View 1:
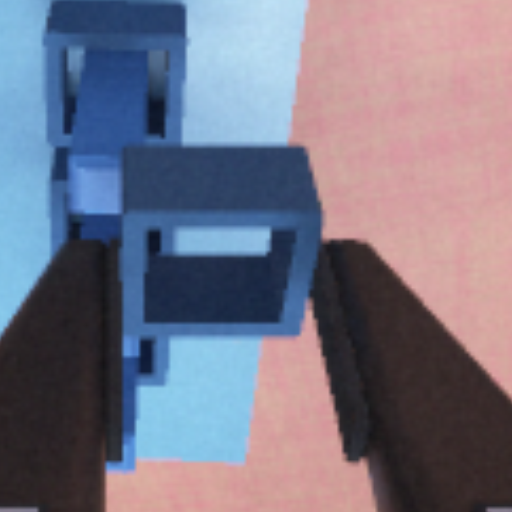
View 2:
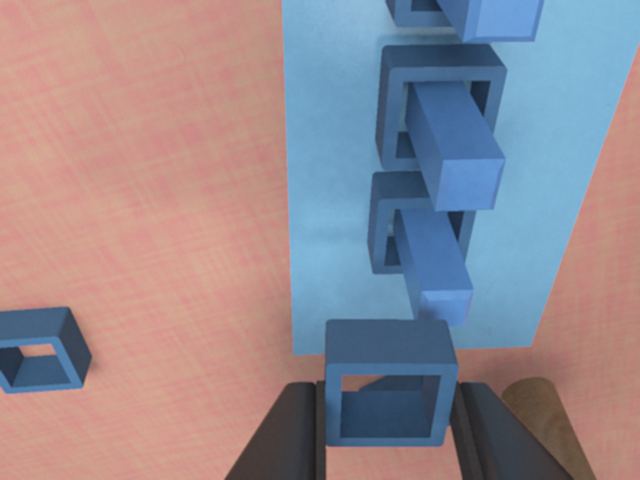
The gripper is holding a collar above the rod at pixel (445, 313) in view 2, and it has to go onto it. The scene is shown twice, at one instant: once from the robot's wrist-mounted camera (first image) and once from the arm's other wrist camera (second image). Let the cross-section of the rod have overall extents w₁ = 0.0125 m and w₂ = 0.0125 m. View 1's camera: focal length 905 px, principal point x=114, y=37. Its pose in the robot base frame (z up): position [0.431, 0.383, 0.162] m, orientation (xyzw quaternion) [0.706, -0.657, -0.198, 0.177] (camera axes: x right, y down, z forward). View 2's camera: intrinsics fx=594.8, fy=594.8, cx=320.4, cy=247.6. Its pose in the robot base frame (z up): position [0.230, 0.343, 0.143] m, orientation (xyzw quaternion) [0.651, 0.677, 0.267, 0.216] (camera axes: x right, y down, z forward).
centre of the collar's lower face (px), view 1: x=208, y=208
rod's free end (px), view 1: x=106, y=191
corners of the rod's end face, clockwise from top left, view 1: x=77, y=168, x=135, y=170, x=134, y=214, x=78, y=212
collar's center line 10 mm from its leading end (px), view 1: x=214, y=259
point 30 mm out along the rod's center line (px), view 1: x=94, y=333
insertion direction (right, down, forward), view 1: [0.05, -0.51, 0.86]
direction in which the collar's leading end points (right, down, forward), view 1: [0.00, -0.58, 0.82]
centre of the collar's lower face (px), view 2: x=382, y=361
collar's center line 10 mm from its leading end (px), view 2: x=386, y=394
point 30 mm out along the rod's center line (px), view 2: x=477, y=421
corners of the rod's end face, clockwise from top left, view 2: x=428, y=300, x=468, y=299, x=461, y=326, x=424, y=327
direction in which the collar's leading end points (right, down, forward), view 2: [0.00, -0.58, 0.82]
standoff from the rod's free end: 0.9 cm
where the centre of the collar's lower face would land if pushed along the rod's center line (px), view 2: x=377, y=331
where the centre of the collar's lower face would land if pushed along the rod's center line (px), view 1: x=205, y=169
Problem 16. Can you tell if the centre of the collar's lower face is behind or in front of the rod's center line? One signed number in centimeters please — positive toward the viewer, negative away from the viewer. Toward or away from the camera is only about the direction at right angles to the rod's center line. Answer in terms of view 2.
-0.1
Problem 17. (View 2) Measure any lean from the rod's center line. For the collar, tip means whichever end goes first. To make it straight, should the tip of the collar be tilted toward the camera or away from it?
The tip should be tilted 5.3° toward the camera.
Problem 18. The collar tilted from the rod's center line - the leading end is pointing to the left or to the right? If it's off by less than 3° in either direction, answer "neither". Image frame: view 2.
neither
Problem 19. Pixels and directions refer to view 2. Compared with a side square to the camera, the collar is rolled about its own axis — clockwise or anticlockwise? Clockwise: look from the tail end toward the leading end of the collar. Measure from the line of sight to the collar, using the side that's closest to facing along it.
clockwise
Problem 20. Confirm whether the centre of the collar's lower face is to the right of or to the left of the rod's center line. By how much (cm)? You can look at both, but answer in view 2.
left, 1.7 cm
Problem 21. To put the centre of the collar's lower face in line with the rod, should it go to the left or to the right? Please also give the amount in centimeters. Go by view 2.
right, 1.7 cm
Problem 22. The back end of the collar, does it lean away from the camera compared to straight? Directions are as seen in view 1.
Yes
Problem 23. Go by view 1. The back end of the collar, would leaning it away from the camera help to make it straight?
No
